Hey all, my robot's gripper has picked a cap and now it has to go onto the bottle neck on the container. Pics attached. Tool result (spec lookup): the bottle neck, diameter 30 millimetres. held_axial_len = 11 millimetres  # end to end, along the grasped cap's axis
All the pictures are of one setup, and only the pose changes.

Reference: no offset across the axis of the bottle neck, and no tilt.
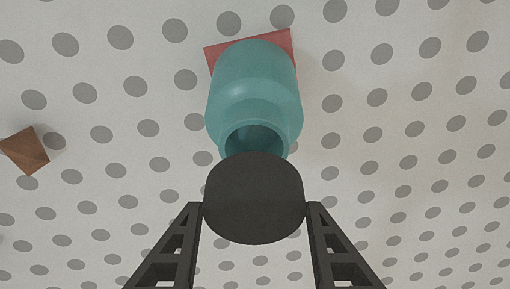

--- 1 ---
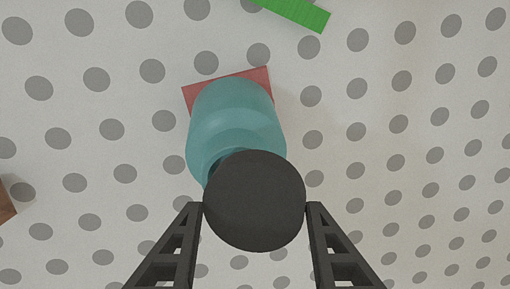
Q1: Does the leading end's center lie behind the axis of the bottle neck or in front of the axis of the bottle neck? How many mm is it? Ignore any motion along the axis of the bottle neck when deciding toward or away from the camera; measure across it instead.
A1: in front, 1.0 mm
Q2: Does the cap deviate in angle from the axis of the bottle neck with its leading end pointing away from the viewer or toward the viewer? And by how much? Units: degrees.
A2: away, 7°

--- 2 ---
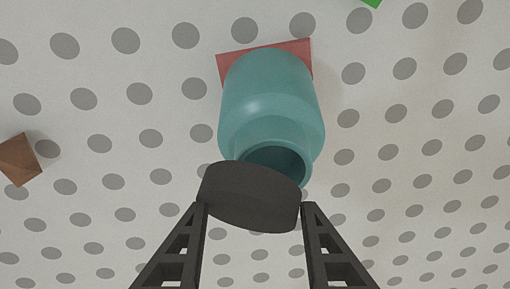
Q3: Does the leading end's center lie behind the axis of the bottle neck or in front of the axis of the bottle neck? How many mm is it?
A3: in front, 1.2 mm
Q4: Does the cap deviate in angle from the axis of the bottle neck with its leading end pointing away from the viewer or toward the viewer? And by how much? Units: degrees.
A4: toward, 23°

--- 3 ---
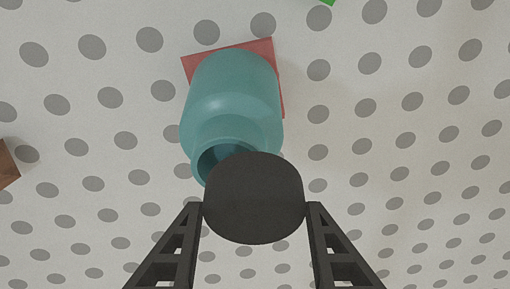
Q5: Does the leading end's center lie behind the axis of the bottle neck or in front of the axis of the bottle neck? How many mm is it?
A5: in front, 0.6 mm
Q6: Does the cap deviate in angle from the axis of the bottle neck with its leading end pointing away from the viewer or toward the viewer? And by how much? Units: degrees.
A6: 0°
